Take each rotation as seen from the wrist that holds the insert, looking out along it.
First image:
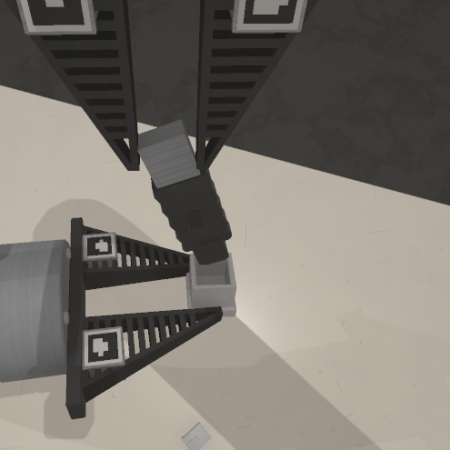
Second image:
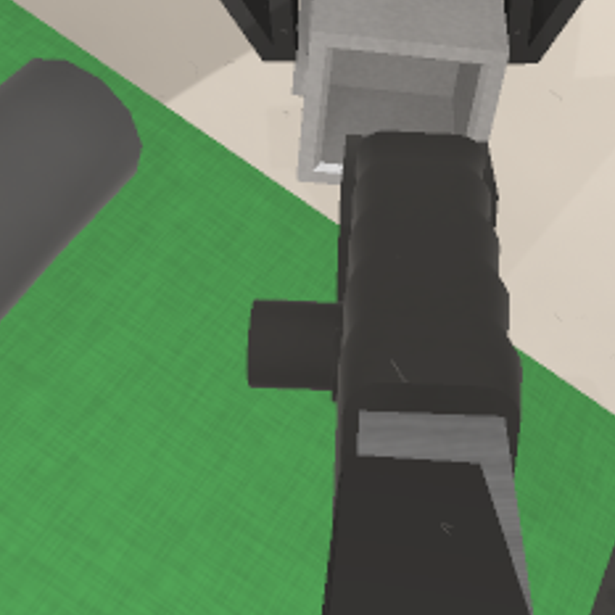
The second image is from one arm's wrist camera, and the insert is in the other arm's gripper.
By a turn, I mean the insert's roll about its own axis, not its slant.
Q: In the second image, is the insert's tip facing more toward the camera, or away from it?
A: away
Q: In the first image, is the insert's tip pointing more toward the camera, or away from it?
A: away
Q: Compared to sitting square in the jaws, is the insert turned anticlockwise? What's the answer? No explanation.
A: yes
